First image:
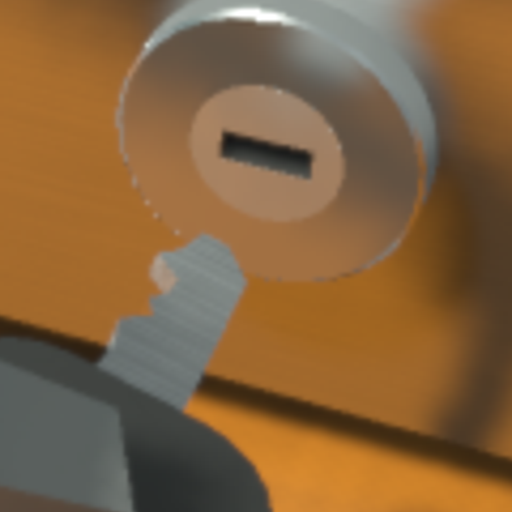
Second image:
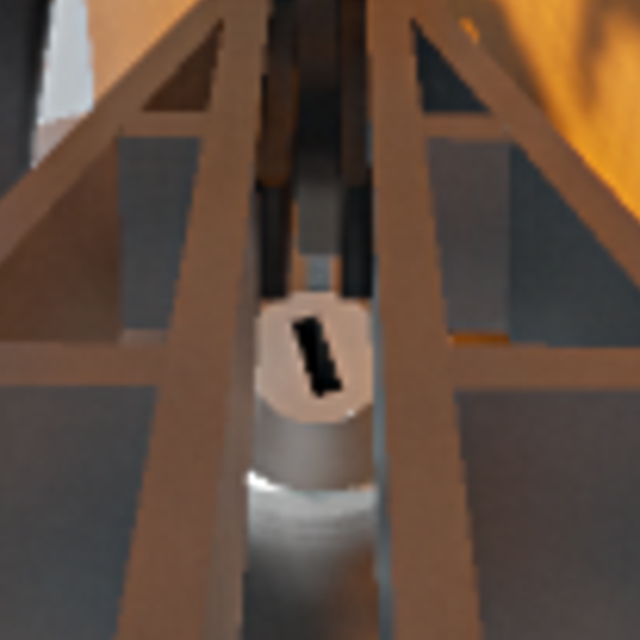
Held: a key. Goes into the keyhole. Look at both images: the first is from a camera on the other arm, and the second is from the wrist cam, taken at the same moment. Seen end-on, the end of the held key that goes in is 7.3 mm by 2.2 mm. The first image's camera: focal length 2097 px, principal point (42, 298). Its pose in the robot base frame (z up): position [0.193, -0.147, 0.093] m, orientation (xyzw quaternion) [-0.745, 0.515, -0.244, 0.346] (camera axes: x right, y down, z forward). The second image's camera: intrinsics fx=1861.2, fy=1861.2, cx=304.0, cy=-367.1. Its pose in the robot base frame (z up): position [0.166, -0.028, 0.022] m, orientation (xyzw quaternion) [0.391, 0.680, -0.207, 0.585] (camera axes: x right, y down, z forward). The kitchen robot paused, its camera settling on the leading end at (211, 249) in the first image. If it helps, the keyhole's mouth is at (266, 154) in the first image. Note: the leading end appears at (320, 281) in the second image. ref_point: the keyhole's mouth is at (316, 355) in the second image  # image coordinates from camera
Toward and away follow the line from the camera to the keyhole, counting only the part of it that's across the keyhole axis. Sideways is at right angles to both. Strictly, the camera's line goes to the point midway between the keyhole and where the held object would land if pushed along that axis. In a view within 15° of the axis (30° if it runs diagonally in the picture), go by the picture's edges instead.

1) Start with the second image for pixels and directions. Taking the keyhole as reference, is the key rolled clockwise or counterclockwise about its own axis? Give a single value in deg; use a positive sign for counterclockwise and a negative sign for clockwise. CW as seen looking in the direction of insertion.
-17.6

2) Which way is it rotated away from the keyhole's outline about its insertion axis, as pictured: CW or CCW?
CW

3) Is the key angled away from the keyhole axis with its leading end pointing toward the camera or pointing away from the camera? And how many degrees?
1.4° toward

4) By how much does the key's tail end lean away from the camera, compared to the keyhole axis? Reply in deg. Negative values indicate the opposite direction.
1.4

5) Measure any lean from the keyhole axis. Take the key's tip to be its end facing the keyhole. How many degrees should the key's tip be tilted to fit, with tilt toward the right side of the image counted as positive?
-2.0°
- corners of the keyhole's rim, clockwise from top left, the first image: (221, 129), (313, 151), (310, 179), (219, 157)
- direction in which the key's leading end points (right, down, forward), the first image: [0.36, -0.58, 0.73]
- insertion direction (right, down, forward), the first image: [0.39, -0.59, 0.71]
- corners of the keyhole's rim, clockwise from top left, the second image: (290, 321), (318, 314), (343, 390), (314, 398)
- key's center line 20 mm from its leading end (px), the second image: (319, 150)
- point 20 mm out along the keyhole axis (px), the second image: (322, 243)
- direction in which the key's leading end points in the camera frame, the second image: [0.01, 0.76, 0.64]
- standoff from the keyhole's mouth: 13.6 mm
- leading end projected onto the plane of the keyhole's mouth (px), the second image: (316, 355)
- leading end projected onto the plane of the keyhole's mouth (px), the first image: (265, 154)
